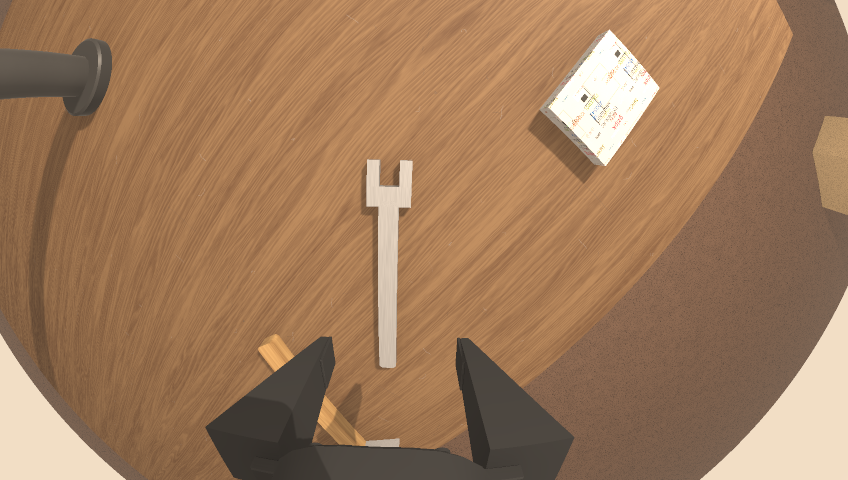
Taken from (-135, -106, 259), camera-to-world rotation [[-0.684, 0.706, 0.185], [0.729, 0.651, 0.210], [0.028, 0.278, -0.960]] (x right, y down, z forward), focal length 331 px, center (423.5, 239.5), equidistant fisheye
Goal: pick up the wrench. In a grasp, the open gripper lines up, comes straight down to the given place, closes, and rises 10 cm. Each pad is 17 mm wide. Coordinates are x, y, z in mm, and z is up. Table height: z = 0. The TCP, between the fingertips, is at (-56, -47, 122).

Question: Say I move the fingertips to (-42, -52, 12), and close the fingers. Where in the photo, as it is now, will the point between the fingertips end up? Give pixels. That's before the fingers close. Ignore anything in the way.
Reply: (386, 278)

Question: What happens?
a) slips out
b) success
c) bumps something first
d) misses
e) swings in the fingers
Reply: d

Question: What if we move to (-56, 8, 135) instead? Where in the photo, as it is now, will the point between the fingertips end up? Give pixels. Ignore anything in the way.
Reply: (472, 418)

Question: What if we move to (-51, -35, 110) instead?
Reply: (406, 355)

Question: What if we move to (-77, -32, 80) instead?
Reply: (438, 303)

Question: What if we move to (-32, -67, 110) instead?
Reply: (339, 343)

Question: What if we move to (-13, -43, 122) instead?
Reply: (350, 398)

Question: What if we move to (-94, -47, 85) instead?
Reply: (442, 272)

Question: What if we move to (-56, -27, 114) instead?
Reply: (423, 363)

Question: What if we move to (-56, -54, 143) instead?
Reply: (379, 369)
